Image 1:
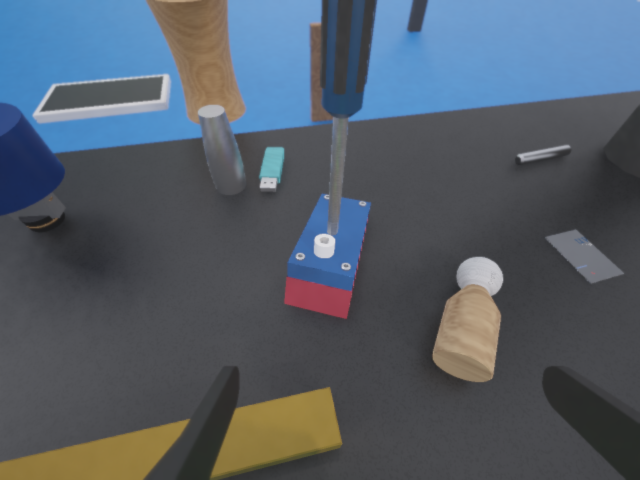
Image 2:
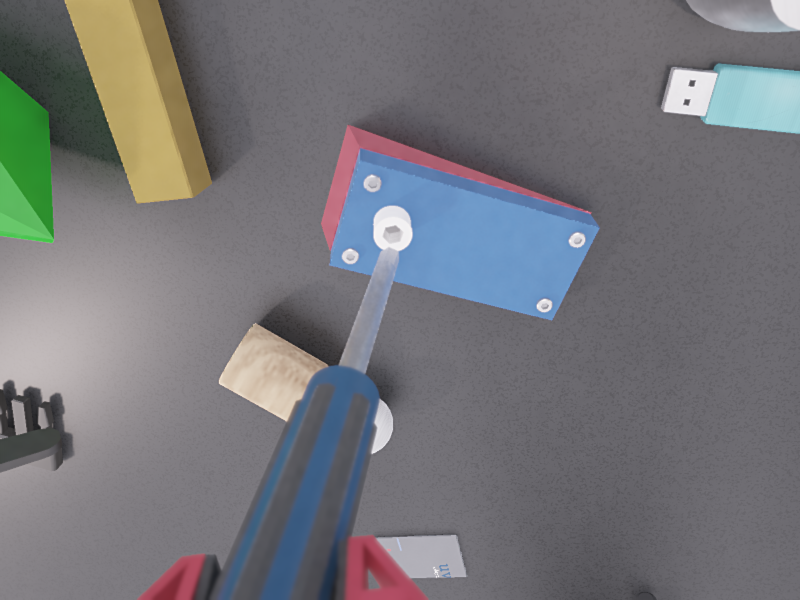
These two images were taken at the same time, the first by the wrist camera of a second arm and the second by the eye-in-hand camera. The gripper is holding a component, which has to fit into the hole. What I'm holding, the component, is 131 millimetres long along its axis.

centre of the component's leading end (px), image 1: (332, 232)
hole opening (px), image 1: (324, 240)
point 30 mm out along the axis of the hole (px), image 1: (329, 192)
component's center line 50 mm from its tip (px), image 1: (338, 149)
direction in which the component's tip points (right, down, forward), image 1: [-0.02, 0.67, 0.75]
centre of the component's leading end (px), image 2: (390, 255)
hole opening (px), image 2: (392, 234)
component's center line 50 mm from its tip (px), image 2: (359, 347)
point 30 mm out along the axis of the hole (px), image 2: (396, 286)
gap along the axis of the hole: 6 mm
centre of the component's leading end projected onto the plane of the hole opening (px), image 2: (389, 245)
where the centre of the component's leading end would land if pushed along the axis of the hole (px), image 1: (331, 241)

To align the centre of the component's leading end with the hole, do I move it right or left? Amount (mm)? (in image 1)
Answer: left, 4 mm

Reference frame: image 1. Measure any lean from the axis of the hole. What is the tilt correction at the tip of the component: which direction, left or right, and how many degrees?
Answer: Left, 2°

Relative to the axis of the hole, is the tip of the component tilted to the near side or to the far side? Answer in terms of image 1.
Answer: far side

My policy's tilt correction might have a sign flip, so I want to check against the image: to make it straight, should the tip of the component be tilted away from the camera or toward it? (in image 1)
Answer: The tip should be tilted toward the camera.

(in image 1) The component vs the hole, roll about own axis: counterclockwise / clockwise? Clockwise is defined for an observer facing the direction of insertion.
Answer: counterclockwise

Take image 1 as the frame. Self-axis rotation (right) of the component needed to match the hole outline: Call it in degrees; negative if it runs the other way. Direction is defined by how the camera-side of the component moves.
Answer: -23

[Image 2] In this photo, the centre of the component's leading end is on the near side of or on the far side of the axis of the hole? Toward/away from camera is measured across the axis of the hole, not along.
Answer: far side

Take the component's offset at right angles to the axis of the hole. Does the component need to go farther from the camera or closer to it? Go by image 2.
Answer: Closer to the camera, by 3 mm.

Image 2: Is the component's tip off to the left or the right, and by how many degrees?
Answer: The right, 9°
